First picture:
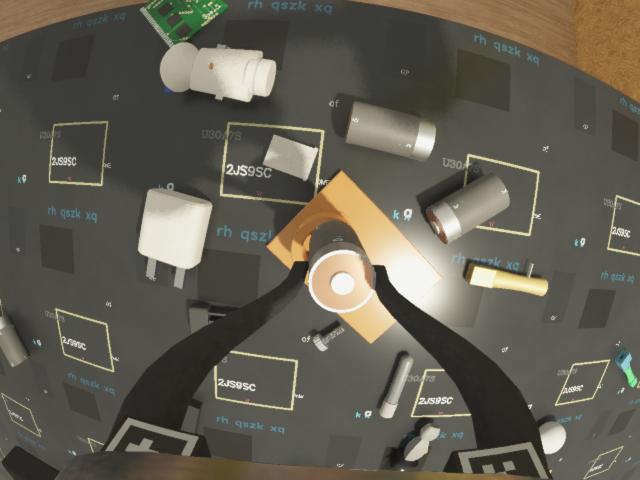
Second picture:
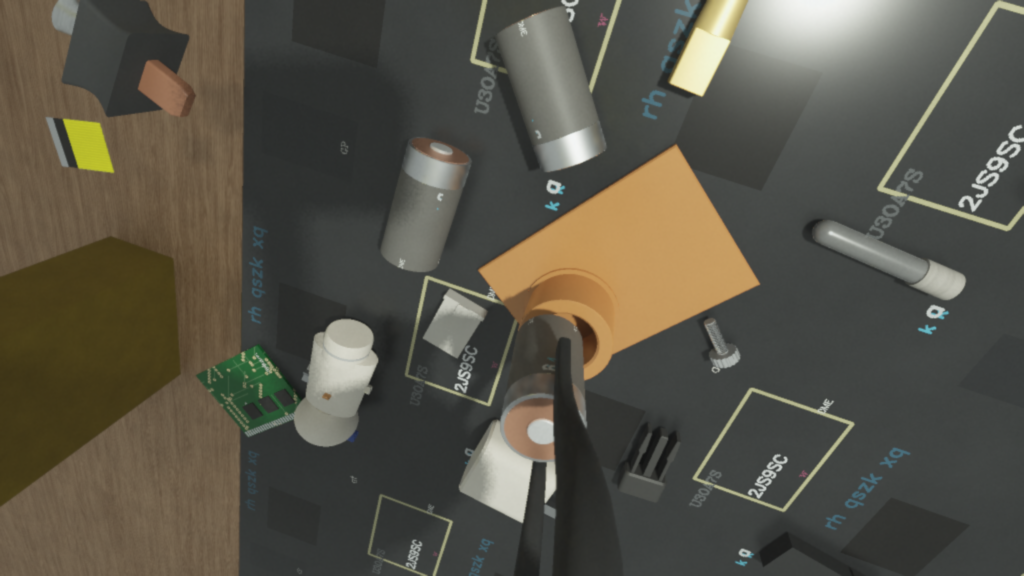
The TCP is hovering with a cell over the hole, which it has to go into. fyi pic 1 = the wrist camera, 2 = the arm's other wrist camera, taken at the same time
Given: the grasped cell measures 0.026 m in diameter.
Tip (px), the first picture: (334, 244)
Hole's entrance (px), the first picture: (326, 252)
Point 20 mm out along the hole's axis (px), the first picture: (326, 260)
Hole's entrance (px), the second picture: (564, 343)
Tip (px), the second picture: (548, 343)
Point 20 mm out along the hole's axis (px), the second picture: (558, 371)
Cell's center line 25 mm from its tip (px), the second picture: (546, 381)
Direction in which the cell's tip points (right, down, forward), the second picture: [0.10, -0.42, 0.90]
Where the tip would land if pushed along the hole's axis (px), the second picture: (551, 331)
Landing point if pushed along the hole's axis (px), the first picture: (333, 241)
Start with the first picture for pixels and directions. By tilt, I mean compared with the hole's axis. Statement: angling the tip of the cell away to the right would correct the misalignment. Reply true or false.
true
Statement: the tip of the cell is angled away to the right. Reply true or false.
false
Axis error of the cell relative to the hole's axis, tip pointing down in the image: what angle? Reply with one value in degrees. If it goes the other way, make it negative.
-5.7
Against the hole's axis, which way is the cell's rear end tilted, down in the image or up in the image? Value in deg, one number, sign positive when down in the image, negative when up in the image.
5.7
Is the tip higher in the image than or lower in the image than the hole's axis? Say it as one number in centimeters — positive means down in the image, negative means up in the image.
-0.58
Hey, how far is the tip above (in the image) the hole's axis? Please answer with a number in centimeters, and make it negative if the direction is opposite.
0.58
